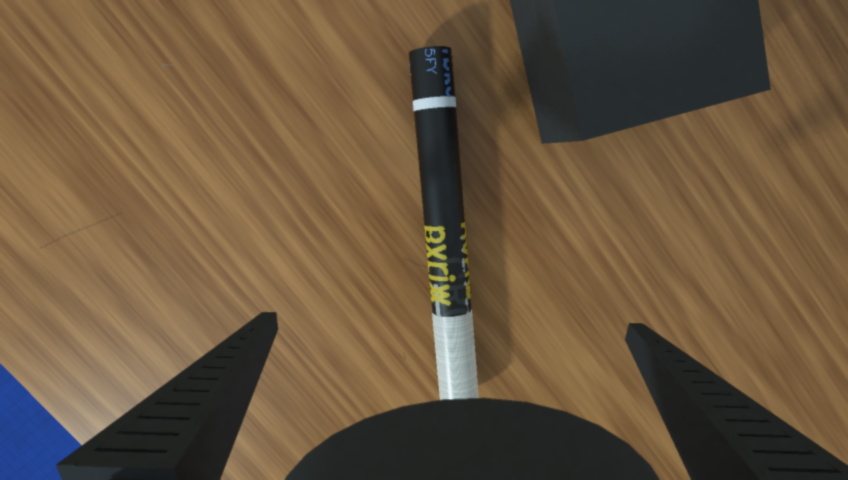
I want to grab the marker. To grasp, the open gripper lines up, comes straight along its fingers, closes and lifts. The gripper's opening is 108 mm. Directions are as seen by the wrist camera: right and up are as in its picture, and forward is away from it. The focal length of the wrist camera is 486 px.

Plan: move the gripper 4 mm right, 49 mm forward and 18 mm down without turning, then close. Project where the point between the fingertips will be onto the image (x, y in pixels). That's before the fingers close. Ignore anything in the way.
[455, 349]

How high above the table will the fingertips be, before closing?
9 mm

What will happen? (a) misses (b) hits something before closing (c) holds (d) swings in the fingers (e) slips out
c
